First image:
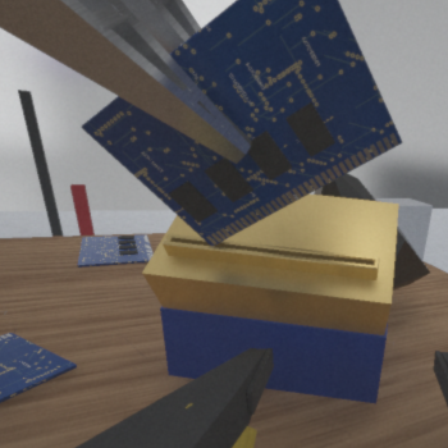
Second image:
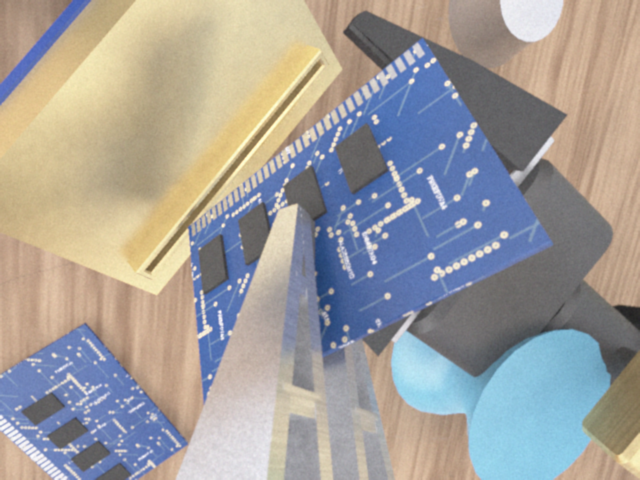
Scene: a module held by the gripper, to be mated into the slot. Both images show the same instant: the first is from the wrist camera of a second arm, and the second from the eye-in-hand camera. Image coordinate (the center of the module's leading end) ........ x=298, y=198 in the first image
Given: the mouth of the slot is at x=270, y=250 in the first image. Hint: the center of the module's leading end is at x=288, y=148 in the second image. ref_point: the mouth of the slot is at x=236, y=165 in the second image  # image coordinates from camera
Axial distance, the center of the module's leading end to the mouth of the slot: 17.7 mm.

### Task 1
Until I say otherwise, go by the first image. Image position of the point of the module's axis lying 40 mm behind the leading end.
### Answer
x=201, y=72
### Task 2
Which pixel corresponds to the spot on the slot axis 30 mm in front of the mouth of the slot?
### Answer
x=256, y=172
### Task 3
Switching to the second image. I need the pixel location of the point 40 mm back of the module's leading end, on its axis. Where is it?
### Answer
x=333, y=311
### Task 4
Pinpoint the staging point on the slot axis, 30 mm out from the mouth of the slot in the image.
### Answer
x=308, y=218
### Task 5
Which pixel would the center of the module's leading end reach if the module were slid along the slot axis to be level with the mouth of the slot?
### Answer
x=246, y=123
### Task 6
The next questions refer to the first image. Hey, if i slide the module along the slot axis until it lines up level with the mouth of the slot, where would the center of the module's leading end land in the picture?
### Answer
x=301, y=241
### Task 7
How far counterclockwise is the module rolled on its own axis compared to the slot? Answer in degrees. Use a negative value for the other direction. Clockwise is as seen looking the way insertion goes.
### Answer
12
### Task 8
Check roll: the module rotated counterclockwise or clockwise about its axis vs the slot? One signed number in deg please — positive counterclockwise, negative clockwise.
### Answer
12
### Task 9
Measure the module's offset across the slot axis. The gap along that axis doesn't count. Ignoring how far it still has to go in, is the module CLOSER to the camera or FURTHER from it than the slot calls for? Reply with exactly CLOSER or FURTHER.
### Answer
FURTHER
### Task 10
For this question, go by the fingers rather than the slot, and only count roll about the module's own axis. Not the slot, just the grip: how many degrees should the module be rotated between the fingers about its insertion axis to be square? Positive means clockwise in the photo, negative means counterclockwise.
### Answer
10°
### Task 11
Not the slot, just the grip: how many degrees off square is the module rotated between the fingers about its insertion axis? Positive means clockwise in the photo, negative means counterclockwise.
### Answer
-10°
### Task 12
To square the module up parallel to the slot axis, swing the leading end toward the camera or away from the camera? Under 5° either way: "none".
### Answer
Away
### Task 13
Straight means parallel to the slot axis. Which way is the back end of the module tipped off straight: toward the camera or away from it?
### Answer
The back end is tipped away from the camera.
